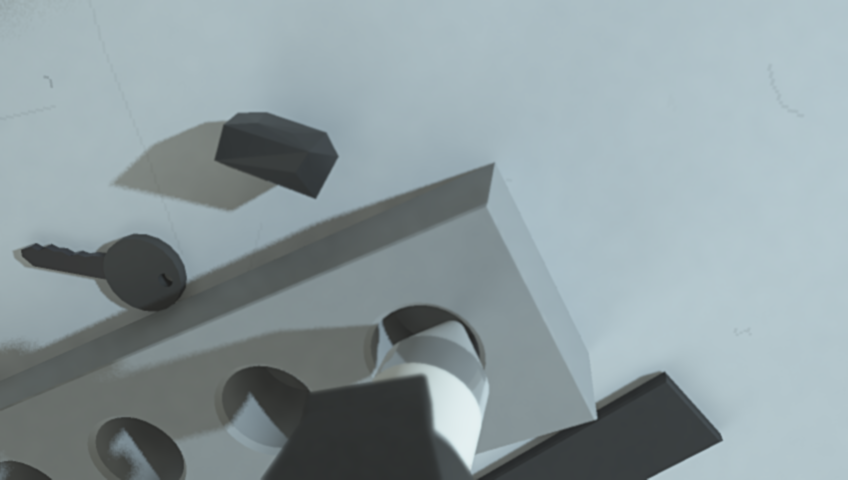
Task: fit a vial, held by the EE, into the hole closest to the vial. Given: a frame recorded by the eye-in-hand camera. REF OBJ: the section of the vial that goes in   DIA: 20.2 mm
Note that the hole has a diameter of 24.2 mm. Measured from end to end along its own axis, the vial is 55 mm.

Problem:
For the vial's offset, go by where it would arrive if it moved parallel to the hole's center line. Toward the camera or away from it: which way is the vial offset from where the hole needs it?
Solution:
Toward
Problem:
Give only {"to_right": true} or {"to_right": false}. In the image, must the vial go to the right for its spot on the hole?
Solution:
{"to_right": false}
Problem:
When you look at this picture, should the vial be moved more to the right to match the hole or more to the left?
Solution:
left
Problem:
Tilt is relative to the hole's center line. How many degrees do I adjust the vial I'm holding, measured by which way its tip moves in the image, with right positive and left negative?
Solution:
-5°
